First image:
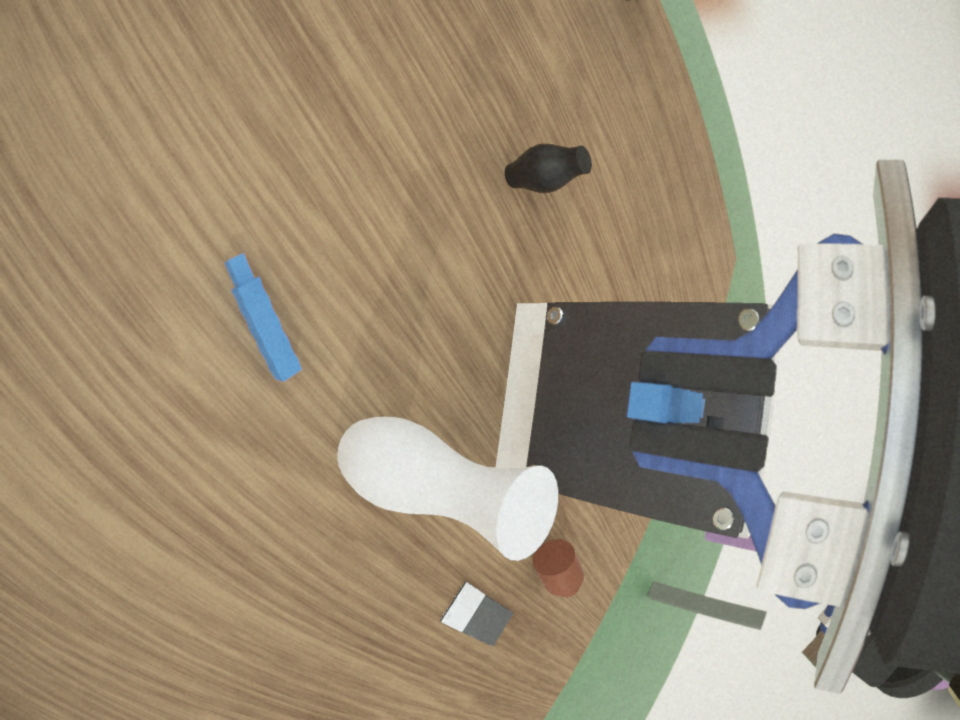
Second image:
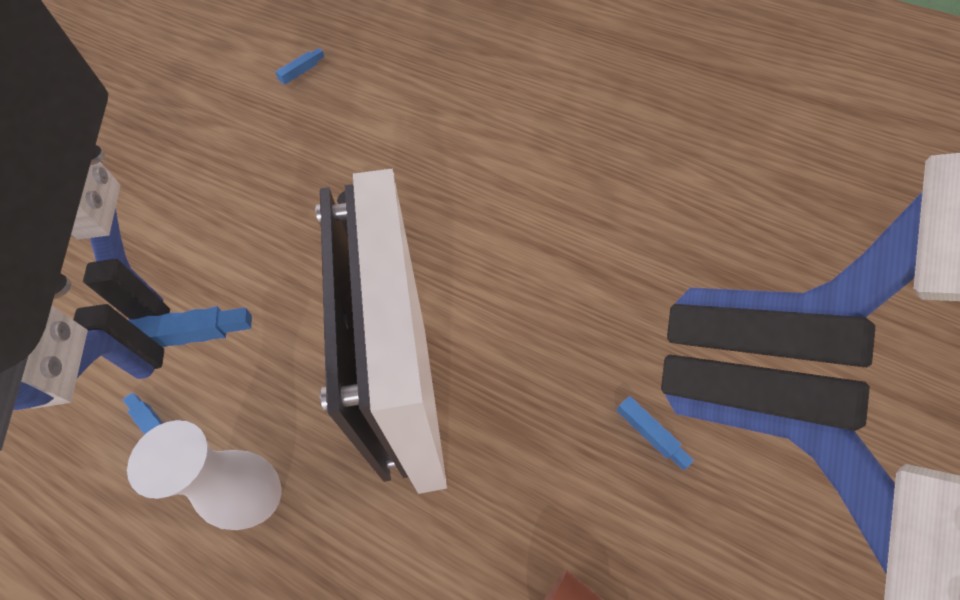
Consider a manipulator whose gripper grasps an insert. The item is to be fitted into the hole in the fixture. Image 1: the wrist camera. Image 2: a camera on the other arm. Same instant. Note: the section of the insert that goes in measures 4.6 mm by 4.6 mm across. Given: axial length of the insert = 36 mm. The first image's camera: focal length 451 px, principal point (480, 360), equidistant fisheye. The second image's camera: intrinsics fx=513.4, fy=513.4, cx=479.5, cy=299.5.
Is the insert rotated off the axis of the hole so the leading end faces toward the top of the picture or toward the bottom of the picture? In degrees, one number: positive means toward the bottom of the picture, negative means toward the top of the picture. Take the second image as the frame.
0
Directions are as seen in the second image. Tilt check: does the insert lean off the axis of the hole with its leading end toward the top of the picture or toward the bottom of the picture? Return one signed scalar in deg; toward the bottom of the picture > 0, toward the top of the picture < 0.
0
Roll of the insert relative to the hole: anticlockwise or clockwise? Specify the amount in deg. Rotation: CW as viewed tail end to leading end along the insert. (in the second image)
0°
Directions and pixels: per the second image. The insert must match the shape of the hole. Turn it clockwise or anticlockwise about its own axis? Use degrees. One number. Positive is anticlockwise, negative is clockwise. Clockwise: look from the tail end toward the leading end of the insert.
0
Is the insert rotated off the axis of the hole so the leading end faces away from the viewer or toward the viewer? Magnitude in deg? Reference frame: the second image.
0°
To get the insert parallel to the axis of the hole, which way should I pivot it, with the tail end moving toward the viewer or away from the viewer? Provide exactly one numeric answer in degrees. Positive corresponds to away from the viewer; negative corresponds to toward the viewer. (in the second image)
0
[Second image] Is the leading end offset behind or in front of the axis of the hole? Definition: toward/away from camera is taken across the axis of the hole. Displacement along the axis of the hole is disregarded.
Behind
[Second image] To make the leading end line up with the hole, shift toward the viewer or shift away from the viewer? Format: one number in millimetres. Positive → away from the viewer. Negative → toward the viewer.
-2.5
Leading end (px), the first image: (695, 407)
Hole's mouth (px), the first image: (714, 425)
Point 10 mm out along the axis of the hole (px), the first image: (706, 425)
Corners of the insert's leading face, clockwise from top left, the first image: (688, 397), (705, 399), (703, 417), (686, 415)
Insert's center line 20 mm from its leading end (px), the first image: (671, 404)
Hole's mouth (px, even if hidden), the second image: (334, 319)
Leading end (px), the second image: (248, 318)
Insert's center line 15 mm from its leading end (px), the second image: (194, 326)
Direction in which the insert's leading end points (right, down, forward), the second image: [0.98, -0.15, 0.09]
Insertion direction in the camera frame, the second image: [0.98, -0.15, 0.09]
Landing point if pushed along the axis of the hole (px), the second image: (334, 305)
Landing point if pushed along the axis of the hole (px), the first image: (716, 409)
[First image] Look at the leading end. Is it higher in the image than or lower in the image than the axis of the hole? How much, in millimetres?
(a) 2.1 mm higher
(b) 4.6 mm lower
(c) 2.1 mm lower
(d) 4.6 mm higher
d
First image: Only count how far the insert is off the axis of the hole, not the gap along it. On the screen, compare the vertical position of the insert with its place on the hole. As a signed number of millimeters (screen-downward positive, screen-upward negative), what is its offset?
-4.6 mm
